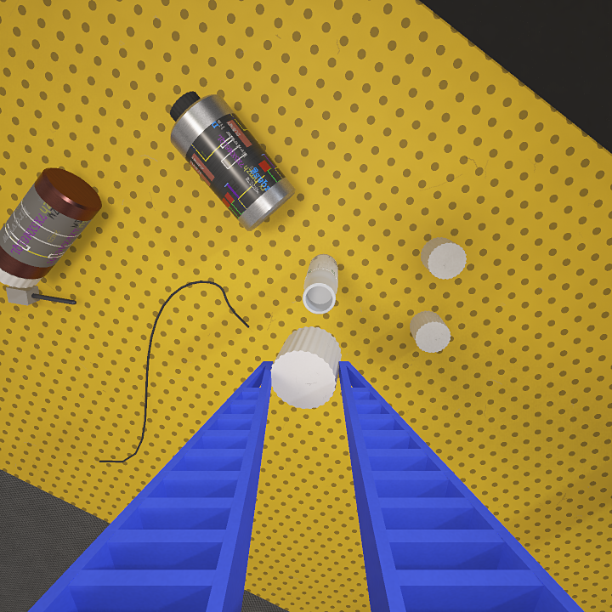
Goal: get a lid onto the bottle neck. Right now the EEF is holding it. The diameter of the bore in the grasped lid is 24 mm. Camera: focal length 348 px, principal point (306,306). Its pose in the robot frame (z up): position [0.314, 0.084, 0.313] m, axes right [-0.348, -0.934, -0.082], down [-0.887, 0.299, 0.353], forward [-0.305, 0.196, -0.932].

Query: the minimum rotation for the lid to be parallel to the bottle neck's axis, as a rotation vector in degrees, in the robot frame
[6, -2, 0]
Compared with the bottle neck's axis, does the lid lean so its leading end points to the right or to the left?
right
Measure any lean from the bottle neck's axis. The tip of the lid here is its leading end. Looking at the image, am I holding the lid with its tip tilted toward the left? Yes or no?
No
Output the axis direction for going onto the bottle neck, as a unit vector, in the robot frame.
[0.00, 0.00, -1.00]
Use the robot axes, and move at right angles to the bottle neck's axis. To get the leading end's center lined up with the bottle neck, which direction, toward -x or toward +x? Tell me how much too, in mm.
6 mm +x
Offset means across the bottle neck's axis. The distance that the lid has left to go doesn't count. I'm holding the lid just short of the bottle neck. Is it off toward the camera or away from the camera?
It's off away from the camera.
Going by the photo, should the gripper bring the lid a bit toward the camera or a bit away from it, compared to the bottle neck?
A bit toward the camera, 6 mm.
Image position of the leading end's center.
(312,353)
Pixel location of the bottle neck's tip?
(319,299)
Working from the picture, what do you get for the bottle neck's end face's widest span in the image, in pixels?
32
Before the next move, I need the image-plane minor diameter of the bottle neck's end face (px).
30
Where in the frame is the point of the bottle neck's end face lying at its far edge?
(316,313)
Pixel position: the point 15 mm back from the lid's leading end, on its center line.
(306,368)
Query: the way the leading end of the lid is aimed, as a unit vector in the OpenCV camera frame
[0.19, -0.34, 0.92]
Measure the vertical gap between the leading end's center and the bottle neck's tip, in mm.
64
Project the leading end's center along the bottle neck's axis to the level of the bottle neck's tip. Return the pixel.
(318,307)
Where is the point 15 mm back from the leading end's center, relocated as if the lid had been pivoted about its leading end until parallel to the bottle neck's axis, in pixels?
(310,368)
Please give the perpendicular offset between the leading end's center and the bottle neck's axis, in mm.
6
